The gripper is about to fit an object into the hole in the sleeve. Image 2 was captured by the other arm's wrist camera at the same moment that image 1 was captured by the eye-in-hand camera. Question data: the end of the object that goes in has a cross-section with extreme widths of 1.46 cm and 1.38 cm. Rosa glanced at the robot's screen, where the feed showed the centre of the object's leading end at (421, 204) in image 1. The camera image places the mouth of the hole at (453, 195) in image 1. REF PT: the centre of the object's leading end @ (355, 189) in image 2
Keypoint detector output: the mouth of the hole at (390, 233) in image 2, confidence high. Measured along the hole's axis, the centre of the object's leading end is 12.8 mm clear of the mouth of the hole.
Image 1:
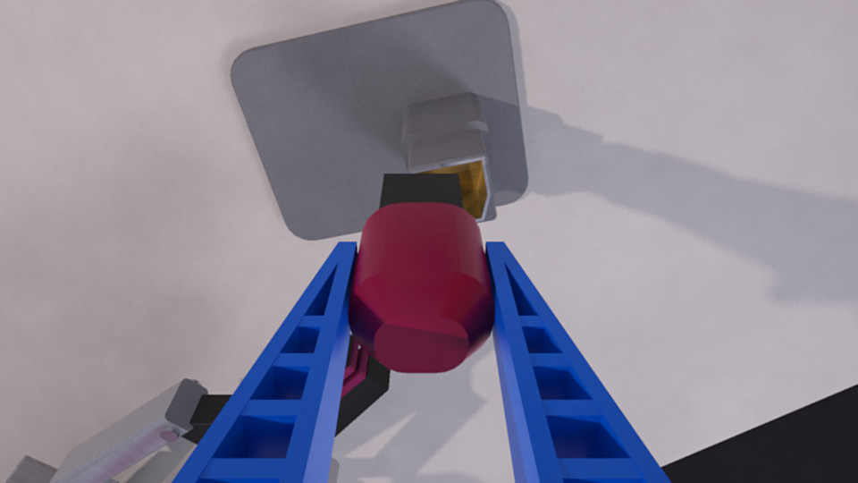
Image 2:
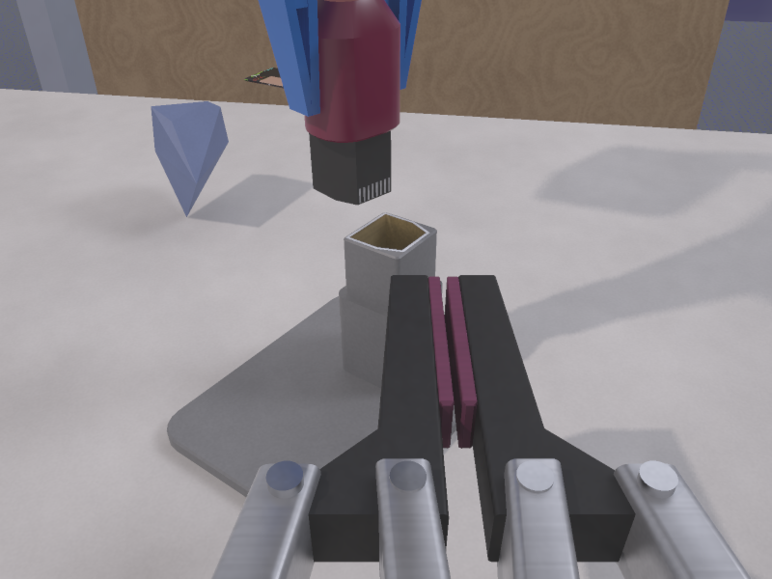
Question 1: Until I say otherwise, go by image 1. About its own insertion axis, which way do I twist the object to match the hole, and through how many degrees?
Counterclockwise, through 12 degrees.
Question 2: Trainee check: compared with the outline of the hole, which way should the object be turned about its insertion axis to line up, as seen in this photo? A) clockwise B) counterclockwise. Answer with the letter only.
B
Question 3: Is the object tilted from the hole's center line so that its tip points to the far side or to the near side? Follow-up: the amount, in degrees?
0°
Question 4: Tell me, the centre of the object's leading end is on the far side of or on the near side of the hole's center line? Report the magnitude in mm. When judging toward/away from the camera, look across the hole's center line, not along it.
near side, 4.7 mm
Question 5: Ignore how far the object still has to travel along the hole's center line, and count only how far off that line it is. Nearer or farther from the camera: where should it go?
farther
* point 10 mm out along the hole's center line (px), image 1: (455, 216)
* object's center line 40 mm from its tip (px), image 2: (348, 9)
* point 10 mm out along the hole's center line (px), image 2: (390, 196)
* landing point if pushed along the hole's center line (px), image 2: (357, 237)
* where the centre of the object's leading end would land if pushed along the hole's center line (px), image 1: (421, 178)
